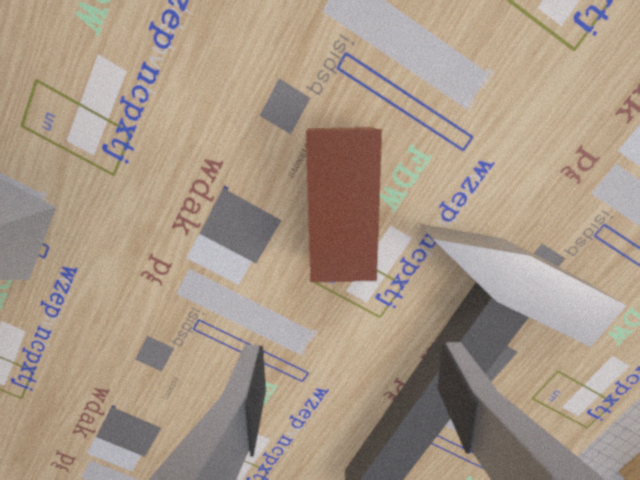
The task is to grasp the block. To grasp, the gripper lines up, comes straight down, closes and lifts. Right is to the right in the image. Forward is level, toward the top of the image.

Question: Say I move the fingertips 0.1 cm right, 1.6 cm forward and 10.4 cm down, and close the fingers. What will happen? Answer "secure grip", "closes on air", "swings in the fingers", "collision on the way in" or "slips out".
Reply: secure grip
